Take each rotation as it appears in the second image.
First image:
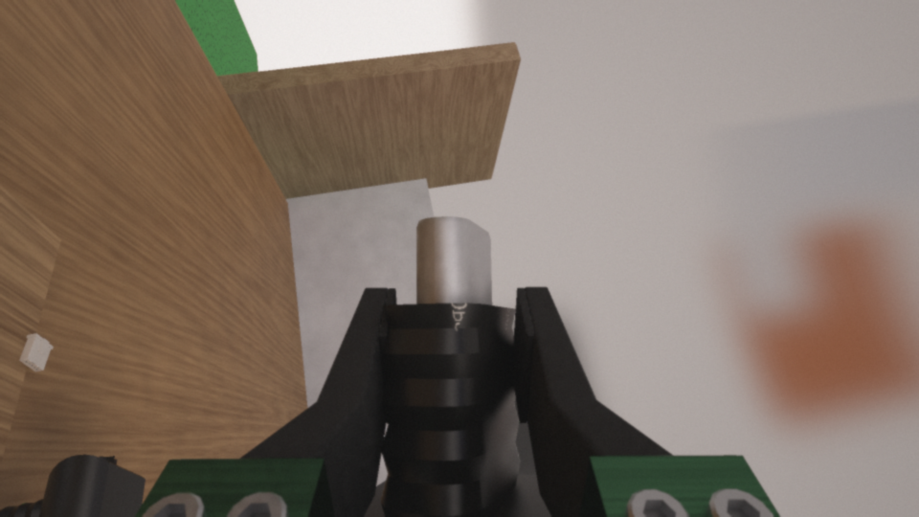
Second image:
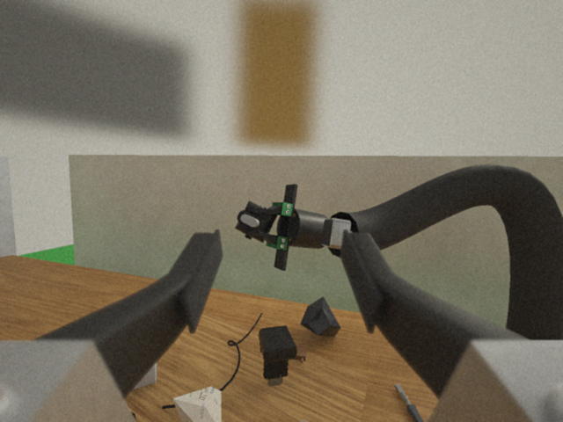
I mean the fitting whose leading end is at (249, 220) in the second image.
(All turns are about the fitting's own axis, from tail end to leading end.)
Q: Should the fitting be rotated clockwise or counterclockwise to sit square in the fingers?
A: counterclockwise
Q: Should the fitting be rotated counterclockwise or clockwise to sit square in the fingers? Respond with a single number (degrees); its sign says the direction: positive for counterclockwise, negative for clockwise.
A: 19
